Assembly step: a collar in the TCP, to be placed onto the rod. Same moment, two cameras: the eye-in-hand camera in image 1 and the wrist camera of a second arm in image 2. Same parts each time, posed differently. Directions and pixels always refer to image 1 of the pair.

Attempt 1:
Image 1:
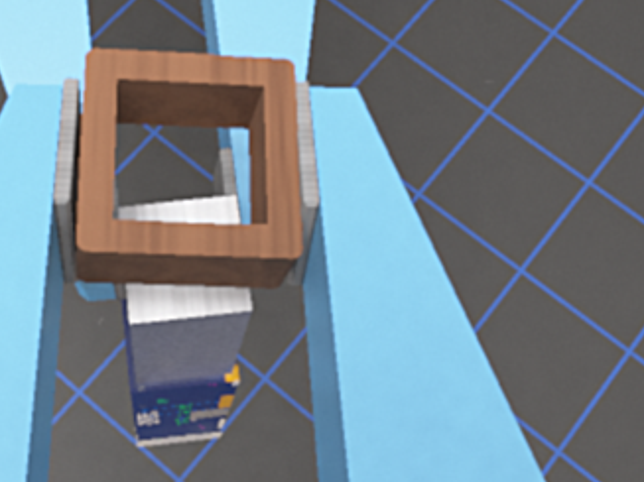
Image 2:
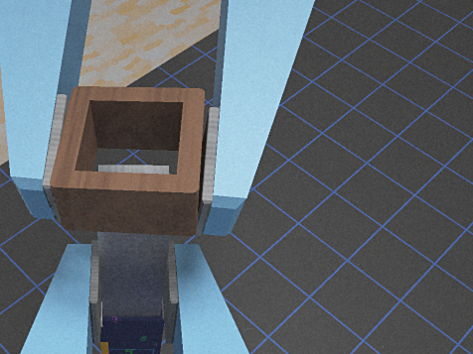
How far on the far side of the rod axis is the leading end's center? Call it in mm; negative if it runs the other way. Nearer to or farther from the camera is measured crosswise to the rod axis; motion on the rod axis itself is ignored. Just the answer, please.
+5.8

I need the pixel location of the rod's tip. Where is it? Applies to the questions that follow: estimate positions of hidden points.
(184, 258)

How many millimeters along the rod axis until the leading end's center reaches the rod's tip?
10.0 mm

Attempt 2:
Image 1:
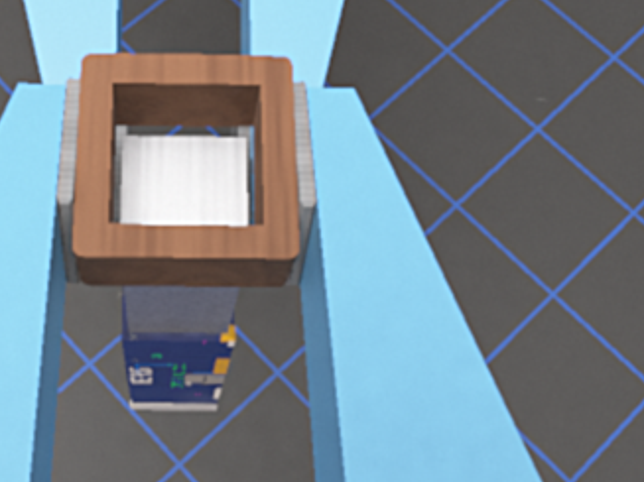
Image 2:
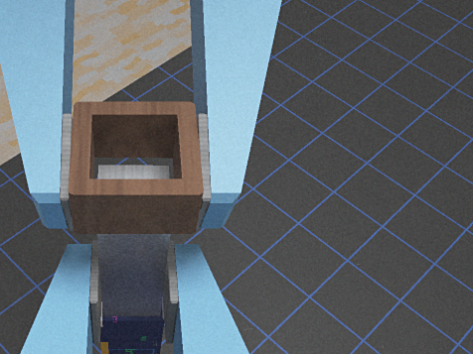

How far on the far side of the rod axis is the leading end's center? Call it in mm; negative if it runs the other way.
0.0

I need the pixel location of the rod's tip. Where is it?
(184, 194)

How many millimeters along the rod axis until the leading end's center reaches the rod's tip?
1.6 mm

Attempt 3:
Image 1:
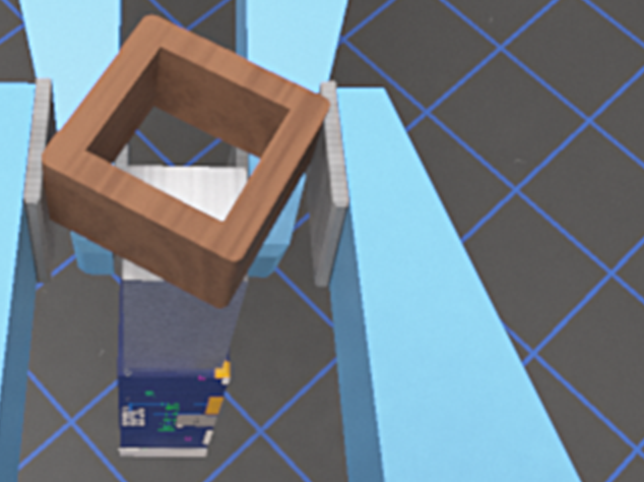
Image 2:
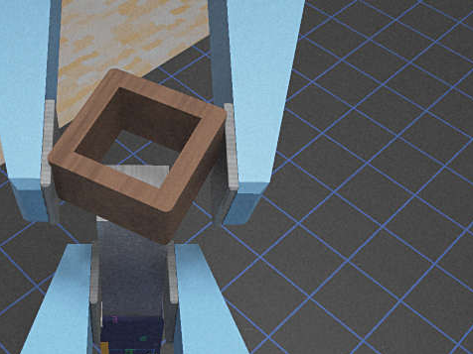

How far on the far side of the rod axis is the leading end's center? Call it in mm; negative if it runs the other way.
+1.7

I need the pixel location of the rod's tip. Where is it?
(185, 222)

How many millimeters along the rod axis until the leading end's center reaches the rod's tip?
7.5 mm

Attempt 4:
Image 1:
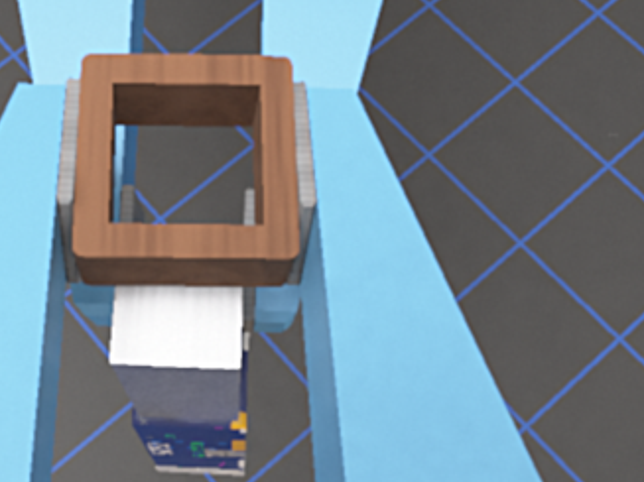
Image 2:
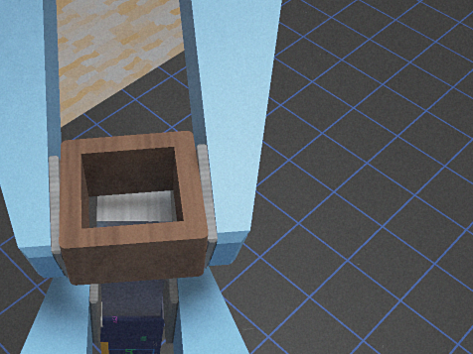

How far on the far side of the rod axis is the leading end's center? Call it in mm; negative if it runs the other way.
+12.9

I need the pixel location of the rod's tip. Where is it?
(177, 302)

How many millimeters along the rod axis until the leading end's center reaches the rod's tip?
4.8 mm

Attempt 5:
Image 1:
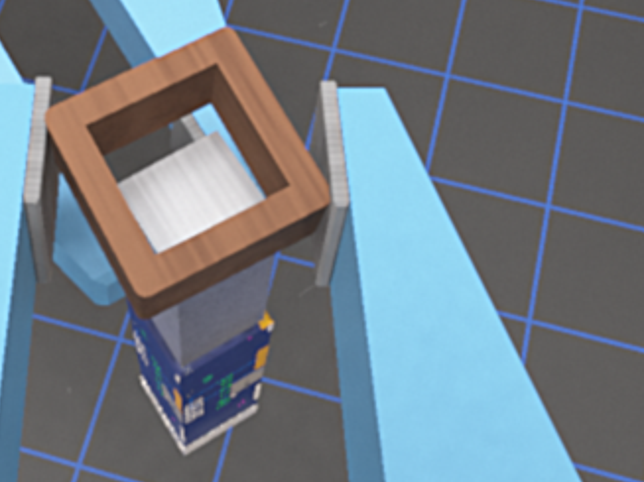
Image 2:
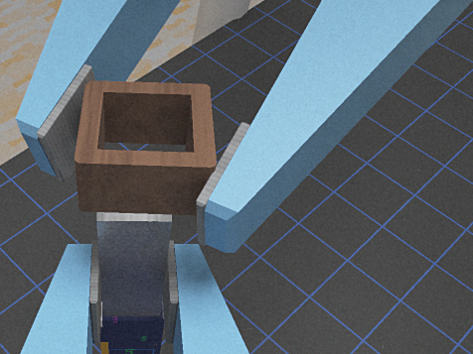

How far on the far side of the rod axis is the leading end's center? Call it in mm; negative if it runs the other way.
-1.0

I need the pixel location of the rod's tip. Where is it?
(197, 203)

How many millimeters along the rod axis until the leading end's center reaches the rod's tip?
6.8 mm

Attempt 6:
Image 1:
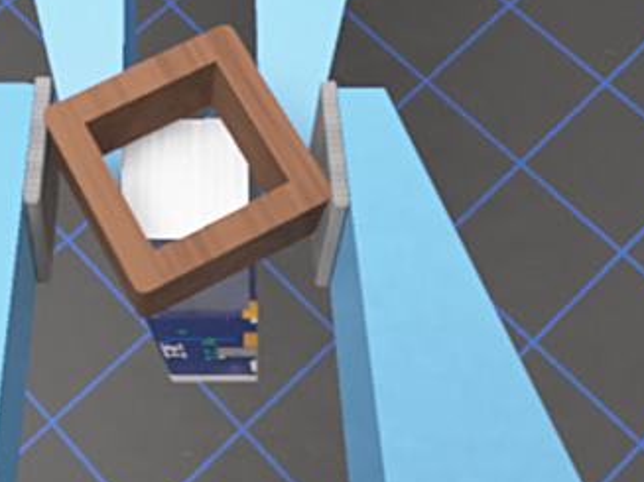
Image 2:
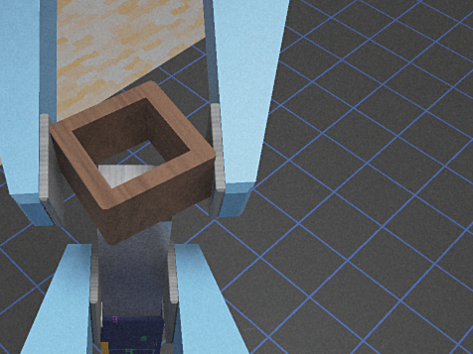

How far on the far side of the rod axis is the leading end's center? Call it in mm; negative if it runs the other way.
-2.1

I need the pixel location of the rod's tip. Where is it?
(184, 177)

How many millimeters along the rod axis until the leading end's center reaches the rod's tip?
1.3 mm
